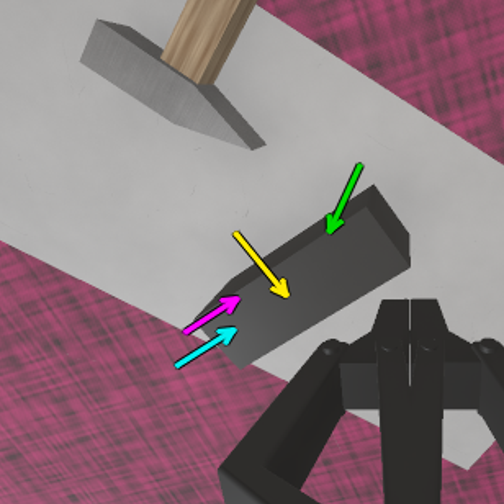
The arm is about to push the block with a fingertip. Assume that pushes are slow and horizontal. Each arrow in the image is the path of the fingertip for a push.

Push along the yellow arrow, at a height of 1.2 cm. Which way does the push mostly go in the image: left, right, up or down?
down

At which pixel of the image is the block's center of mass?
[308, 274]

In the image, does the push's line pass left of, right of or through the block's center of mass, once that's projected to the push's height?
Left of it

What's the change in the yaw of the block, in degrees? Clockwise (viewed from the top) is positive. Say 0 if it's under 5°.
-38
